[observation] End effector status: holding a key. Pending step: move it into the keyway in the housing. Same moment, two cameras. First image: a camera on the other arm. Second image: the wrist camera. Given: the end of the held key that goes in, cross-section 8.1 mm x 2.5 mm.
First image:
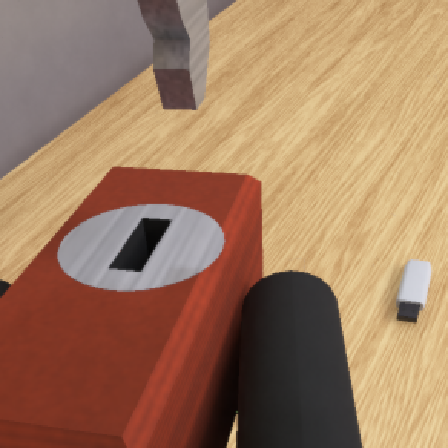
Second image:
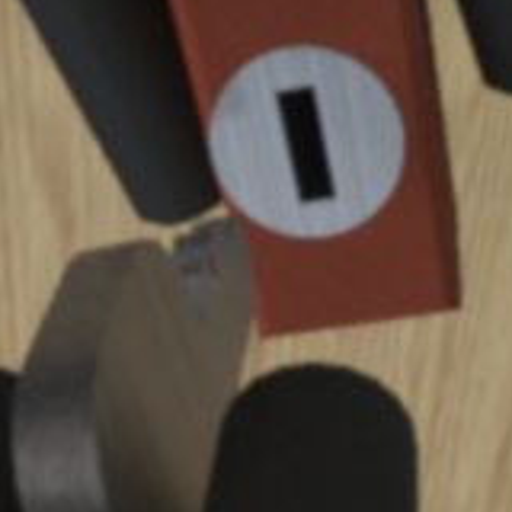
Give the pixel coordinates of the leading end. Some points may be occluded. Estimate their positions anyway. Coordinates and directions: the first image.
(184, 103)
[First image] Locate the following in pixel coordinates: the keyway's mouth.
(141, 243)
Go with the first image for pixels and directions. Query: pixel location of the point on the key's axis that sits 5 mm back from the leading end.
(176, 26)
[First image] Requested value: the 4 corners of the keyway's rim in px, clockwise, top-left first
(142, 218), (172, 220), (141, 272), (107, 269)
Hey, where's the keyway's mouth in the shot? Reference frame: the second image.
(306, 146)
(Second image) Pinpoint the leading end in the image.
(226, 233)
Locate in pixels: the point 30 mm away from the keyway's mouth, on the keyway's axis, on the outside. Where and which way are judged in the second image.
(270, 358)
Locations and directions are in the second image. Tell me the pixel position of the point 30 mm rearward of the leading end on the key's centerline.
(156, 504)
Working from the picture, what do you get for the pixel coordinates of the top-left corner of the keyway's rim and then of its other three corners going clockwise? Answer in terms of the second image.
(274, 91), (314, 84), (337, 198), (299, 204)
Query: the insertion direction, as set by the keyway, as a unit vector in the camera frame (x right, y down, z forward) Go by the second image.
[0.04, -0.64, 0.76]
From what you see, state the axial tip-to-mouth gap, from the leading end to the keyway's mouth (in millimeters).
11.6 mm
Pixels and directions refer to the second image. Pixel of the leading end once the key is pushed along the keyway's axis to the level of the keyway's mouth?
(244, 164)
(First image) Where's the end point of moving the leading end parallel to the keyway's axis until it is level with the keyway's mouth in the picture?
(198, 244)
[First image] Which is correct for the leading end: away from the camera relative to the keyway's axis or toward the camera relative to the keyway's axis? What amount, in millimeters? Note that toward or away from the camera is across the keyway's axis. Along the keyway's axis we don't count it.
toward, 1.2 mm
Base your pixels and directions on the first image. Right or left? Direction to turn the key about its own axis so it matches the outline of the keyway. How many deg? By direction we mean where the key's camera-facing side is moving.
left, 2 degrees
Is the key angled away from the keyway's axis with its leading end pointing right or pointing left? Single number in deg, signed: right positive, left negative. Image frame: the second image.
0
